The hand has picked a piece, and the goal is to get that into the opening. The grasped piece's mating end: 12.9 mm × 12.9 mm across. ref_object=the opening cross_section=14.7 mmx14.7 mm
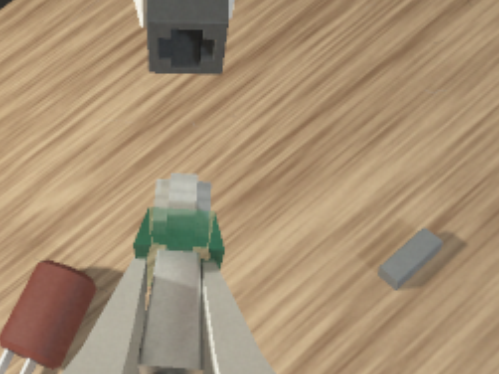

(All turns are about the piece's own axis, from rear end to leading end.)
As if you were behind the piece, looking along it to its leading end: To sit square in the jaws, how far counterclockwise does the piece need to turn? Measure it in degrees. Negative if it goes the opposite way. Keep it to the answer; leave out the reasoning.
0

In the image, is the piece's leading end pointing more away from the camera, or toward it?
away
